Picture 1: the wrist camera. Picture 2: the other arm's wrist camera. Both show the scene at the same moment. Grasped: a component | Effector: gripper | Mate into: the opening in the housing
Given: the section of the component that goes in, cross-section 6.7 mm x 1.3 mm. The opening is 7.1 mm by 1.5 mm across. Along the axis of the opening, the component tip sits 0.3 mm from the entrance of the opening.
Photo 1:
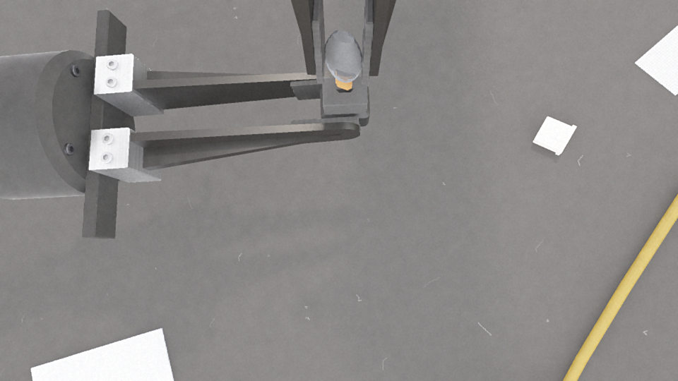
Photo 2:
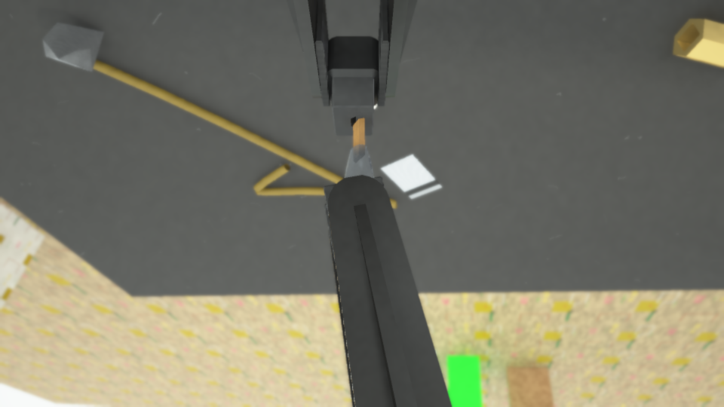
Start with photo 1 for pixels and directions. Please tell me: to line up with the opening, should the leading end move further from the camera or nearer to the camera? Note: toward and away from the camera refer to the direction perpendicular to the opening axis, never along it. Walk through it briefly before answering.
Photo 1: leading end at (343, 87), opening at (344, 90)
Photo 2: leading end at (357, 122), opening at (353, 122)
Let g be the gap along the axis, d the offset away from photo 1's camera, and s the offset to the right in photo 1
s ≈ -0.7 mm
In photo 1 it looks 1.4 mm out along the axis: 0.39 g + 0.92 d = 1.4
In photo 2 it looks 0.0 mm out along the axis: 0.87 g + 0.01 d + 0.48 s = 0.0
Solving: g = 0.4 mm, d = 1.4 mm
=> Nearer
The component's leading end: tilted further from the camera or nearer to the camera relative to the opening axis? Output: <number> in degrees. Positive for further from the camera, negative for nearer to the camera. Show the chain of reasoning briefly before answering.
If it were straight, the component would be seen about 24° from end-on
It's seen about 24° from end-on
Its back end leans 24 - 24 = 0°
=> 0
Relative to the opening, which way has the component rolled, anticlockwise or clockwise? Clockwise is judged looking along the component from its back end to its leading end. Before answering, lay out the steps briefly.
Across its leading end, its midline runs from (335, 84) to (350, 89)
Matched to the opening, that would run from (335, 87) to (351, 86)
So it's rolled about 23° clockwise
=> Clockwise
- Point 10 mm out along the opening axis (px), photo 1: (344, 79)
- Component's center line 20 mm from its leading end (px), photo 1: (343, 62)
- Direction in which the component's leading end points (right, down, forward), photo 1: [0.01, 0.18, 0.98]
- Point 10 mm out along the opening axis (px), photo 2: (353, 153)
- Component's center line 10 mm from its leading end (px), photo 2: (358, 153)
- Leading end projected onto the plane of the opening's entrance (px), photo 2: (357, 121)
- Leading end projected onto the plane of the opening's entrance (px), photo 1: (343, 87)
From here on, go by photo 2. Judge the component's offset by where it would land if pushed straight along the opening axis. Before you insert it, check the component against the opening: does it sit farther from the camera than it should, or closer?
Closer
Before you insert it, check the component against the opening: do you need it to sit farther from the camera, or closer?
Farther
